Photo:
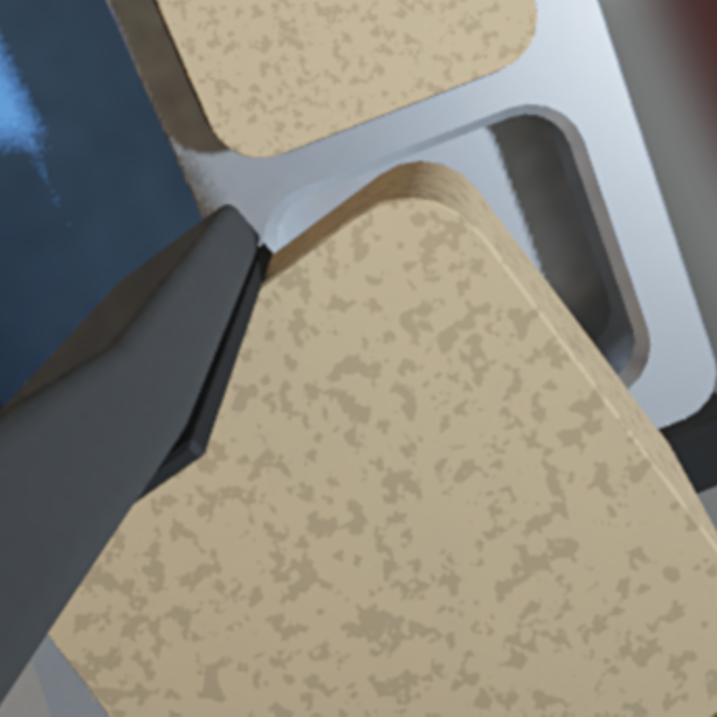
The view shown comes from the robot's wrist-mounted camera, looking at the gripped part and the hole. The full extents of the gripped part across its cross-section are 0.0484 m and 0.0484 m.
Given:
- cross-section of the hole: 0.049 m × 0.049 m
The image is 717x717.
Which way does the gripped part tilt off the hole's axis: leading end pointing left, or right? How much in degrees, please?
right, 6°
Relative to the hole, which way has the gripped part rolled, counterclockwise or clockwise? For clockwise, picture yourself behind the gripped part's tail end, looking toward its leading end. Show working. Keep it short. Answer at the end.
Across its leading end, its midline runs from (255, 266) to (524, 625)
Matched to the hole, that would run from (310, 236) to (468, 653)
So it's rolled about 16° counterclockwise
So: counterclockwise
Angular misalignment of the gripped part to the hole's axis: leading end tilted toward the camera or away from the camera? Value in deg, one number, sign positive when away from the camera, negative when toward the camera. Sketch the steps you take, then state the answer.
Leading end at (390, 446)
20 mm back along its center line: (372, 553)
If it were straight, that would be at (407, 582)
The difference has a component of 34.2 px toward the camera
At about 10.38 px/mm, that's 34.2 / 10.38 = 3.3 mm
Its tail end leans asin(3.3 / 20) = 9° that way, so its leading end points away from the camera
So: 9
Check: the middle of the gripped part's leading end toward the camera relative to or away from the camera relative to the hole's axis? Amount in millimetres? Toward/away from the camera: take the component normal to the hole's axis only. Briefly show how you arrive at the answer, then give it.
Leading end at (390, 446), hole at (463, 297)
Gap along the axis ≈ 43.6 mm
Pushed straight in, it lands at (369, 286)
Its miss has a component of 36.0 px toward the camera
Scale that way ≈ 5.91 px/mm
Offset = 36.0 / 5.91 = 6.1 mm
So: toward, 6.1 mm
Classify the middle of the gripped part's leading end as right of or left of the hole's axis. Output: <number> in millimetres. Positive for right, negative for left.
-14.0
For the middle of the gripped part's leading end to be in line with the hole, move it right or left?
right
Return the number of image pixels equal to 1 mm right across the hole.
6.3
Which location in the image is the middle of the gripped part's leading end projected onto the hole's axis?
(526, 460)
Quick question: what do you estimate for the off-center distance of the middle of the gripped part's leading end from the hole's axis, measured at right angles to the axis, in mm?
15.2 mm
